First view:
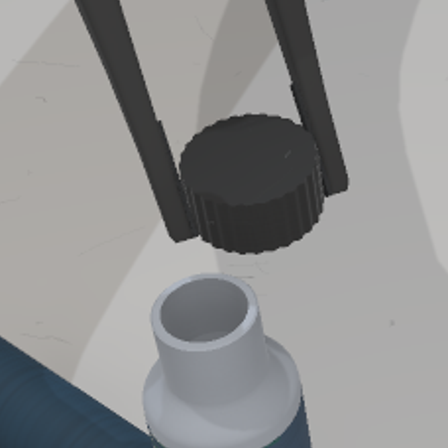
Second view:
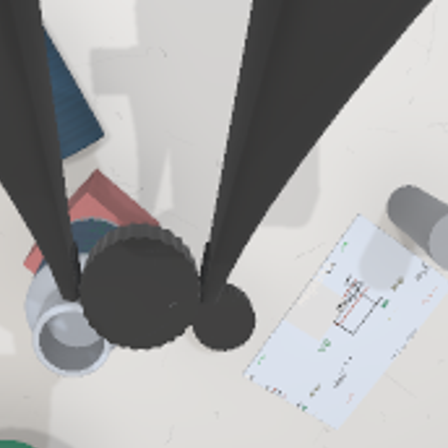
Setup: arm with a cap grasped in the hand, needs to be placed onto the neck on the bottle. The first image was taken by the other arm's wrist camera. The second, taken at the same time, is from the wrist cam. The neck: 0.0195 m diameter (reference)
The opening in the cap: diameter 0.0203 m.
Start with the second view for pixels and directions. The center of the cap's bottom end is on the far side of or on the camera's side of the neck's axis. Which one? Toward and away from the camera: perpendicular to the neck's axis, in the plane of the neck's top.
camera's side

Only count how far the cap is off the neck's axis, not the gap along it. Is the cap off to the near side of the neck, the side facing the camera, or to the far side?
near

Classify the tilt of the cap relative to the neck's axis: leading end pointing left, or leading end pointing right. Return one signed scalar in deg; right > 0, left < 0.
-0.2

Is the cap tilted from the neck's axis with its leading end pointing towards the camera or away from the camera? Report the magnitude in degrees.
0.1 degrees away

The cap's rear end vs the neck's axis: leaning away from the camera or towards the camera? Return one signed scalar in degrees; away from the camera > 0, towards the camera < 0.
-0.1

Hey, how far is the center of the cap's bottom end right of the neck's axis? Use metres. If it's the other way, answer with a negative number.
0.014
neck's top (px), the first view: (204, 309)
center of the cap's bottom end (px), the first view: (256, 206)
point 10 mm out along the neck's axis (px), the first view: (195, 271)
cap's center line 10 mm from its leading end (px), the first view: (250, 167)
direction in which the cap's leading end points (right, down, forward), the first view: [-0.01, 0.71, 0.70]
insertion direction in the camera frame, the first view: [0.00, 0.71, 0.71]
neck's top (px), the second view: (71, 341)
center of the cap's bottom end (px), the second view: (140, 277)
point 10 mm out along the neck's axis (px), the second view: (67, 359)
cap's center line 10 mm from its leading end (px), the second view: (140, 291)
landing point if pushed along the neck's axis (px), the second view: (140, 271)
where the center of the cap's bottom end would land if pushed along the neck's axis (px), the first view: (259, 221)
